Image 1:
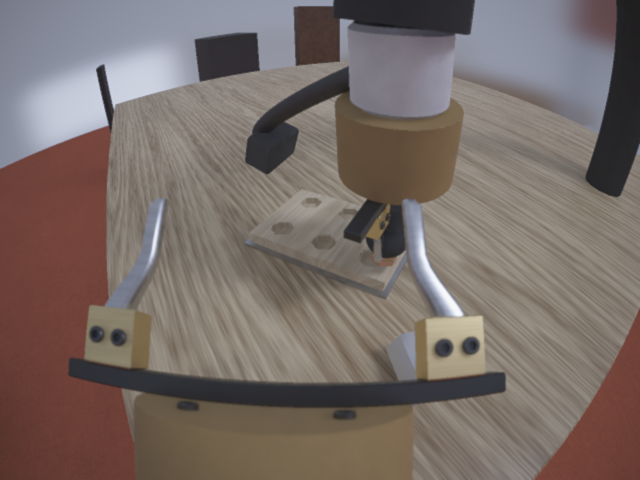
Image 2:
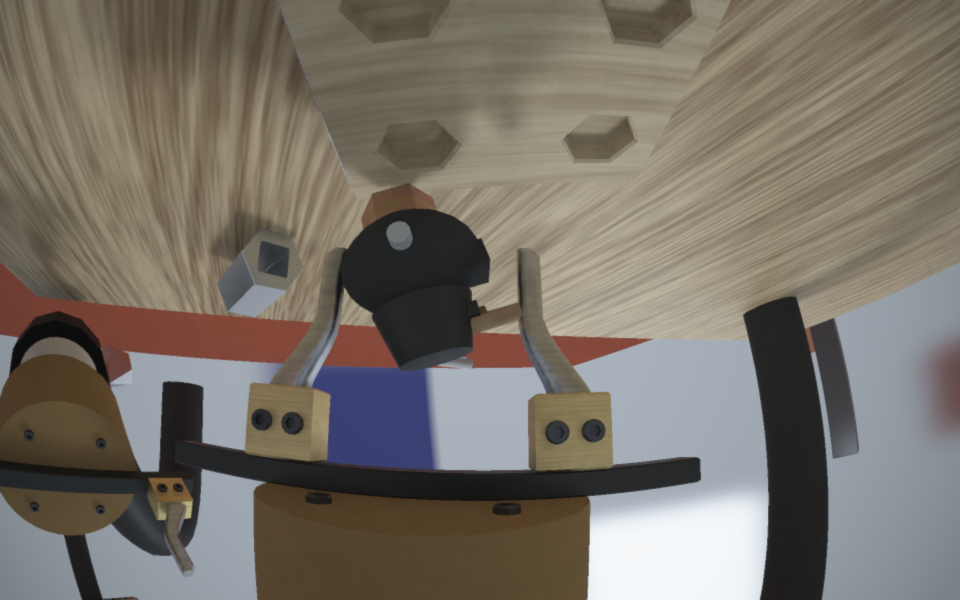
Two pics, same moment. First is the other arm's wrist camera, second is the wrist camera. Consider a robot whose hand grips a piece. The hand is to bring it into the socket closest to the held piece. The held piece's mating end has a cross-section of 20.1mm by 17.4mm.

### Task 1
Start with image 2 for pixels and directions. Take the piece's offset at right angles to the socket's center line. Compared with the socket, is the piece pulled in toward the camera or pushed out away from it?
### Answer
Pushed out

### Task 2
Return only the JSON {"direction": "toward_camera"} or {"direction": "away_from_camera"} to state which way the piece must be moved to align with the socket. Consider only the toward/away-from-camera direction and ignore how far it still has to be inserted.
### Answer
{"direction": "toward_camera"}

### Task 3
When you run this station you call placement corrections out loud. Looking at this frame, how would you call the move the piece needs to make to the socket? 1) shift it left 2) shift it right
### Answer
2

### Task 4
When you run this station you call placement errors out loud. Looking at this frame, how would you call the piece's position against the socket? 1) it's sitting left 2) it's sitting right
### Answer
1

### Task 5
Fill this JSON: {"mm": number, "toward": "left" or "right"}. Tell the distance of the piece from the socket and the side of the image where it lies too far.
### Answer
{"mm": 5.7, "toward": "left"}

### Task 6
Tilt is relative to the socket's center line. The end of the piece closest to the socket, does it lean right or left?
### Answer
It leans left.
